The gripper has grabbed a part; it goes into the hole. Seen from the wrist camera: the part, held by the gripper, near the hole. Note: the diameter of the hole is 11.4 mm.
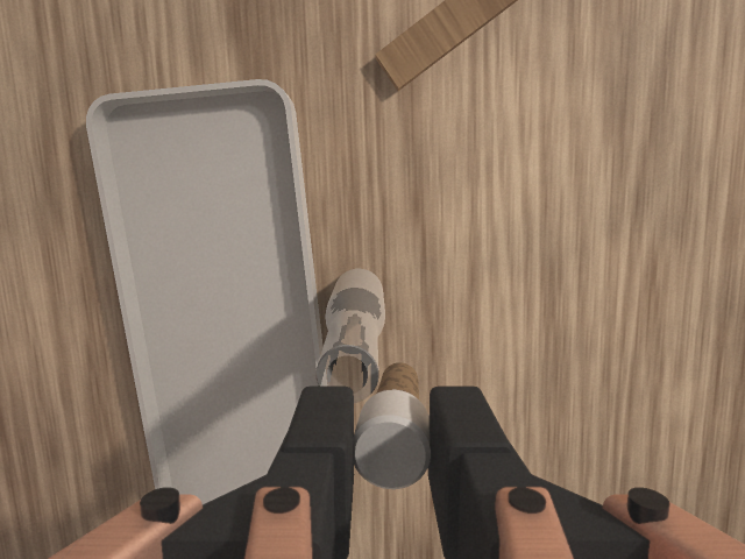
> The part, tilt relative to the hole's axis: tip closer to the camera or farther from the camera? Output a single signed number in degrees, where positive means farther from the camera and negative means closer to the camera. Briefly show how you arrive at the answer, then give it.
Tip at (400, 380)
30 mm back along its center line: (393, 431)
If it were straight, that would be at (407, 434)
The difference has a component of 2.1 px closer to the camera
At about 4.37 px/mm, that's 2.1 / 4.37 = 0.5 mm
Its back end leans asin(0.5 / 30) = 1° that way, so its tip points farther from the camera
Final answer: 1

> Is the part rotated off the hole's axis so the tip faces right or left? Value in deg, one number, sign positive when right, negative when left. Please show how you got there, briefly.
Tip at (400, 380)
30 mm back along its center line: (393, 431)
If it were straight, that would be at (407, 434)
The difference has a component of 14.7 px left
At about 4.71 px/mm, that's 14.7 / 4.71 = 3.1 mm
Its back end leans asin(3.1 / 30) = 6° that way, so its tip points right
Final answer: 6

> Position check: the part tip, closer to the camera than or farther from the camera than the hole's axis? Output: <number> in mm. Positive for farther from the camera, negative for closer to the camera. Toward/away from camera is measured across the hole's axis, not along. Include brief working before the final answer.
Tip at (400, 380), hole at (347, 375)
Gap along the axis ≈ 2.6 mm
Pushed straight in, it lands at (399, 376)
Its miss has a component of 1.4 px farther from the camera
Scale that way ≈ 3.41 px/mm
Offset = 1.4 / 3.41 = 0.4 mm
Final answer: 0.4

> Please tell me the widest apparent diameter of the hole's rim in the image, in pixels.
41 px

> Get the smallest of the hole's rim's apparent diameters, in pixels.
39 px

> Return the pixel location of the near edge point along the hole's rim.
(347, 355)

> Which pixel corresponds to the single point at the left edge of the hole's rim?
(326, 375)

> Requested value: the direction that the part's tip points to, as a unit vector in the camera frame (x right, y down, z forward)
[0.10, -0.16, 0.98]
